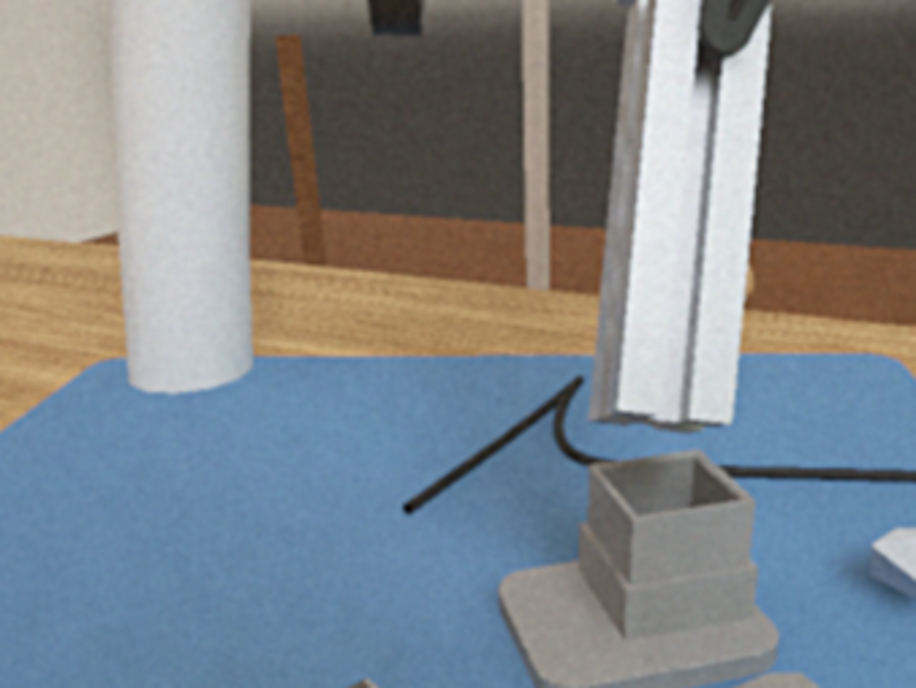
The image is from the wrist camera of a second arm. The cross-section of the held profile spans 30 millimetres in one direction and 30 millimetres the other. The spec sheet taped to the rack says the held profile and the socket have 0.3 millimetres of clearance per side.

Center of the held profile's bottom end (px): (655, 422)
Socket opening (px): (668, 482)
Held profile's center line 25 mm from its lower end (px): (664, 331)
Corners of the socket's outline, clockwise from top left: (599, 467), (694, 453), (742, 498), (638, 514)
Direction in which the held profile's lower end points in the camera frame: [-0.10, 0.99, -0.03]
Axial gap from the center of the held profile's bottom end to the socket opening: 22 mm
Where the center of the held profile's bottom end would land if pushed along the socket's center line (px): (652, 495)
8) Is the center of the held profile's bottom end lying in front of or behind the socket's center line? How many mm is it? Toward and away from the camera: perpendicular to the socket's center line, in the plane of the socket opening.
9 mm in front
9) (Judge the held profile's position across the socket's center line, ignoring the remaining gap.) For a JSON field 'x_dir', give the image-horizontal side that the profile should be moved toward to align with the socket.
right
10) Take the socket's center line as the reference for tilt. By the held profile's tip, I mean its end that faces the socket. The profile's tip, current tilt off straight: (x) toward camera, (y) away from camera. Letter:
x
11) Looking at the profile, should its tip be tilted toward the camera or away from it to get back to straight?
away
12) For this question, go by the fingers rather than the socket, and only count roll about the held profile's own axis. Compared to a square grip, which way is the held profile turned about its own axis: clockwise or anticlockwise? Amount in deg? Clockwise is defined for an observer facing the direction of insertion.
7° clockwise
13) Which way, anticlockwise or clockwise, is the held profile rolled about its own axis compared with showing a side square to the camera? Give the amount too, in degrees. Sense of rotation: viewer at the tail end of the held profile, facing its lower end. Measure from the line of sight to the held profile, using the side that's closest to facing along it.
18° anticlockwise
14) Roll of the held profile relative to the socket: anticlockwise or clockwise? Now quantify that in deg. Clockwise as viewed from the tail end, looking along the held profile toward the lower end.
7° clockwise
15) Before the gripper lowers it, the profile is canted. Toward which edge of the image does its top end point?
Right
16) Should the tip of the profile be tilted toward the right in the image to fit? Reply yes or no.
yes
